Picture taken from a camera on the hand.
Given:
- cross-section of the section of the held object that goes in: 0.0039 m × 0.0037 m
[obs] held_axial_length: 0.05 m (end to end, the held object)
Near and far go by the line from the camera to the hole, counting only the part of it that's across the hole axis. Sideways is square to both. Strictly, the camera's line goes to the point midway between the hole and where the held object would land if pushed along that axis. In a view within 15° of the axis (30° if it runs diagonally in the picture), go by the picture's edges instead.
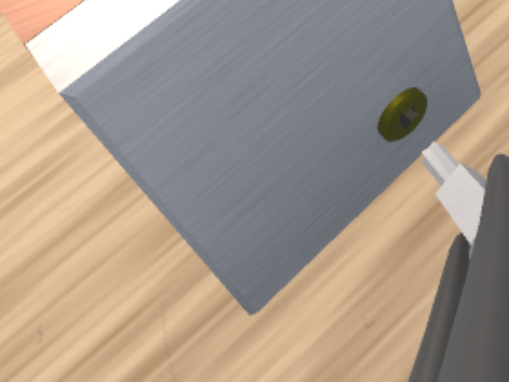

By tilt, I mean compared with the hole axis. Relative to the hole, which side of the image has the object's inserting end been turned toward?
Right
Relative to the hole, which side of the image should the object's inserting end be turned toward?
Left
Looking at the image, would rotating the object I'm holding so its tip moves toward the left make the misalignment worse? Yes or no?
No
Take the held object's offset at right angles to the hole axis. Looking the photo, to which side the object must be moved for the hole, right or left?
Right
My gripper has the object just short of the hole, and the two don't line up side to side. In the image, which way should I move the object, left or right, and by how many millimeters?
Right, 0.9 mm
